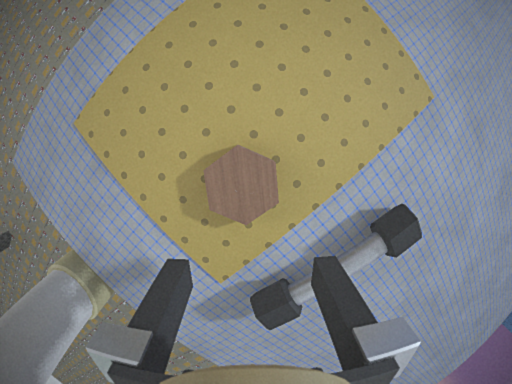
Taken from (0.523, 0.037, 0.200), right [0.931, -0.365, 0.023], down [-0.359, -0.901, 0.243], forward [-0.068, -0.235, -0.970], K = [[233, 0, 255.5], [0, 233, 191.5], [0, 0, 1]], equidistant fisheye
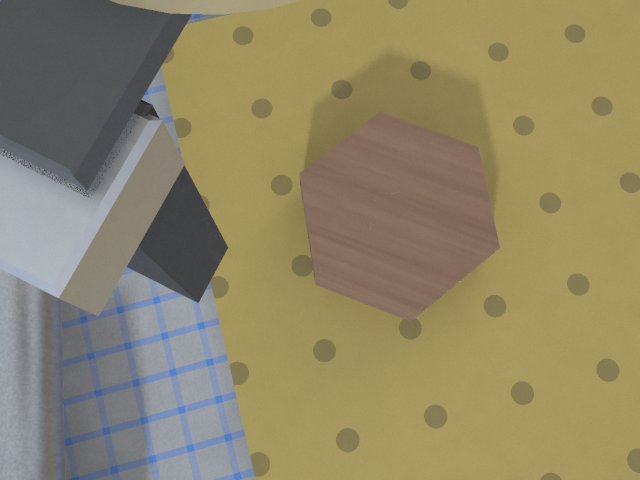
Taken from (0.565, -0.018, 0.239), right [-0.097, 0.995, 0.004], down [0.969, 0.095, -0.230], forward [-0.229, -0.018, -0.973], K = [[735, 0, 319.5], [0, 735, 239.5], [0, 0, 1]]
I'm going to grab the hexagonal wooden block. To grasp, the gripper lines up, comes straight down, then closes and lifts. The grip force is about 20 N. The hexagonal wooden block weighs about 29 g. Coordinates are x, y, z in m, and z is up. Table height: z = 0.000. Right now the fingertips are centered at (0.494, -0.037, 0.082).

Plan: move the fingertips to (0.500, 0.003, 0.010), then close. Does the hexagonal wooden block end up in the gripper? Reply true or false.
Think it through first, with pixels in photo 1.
Open fingertips: (197, 184) and (284, 182)
Their height above the table: 0.010 m
Way in: clear.
The fingers overlap it by 0.007 m from their tips.
Width at the pads: 0.059 m
Once gripped, the pads press on it about 5° from head-on.
Weight: about 29 g
Center of mass: (241, 184), 0.002 m horizontally from the middle of where it's gripped
The pads can hold that.
Answer: true

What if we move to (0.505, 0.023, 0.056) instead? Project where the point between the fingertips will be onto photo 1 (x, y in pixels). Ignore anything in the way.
(231, 166)

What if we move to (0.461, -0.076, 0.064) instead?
(231, 310)
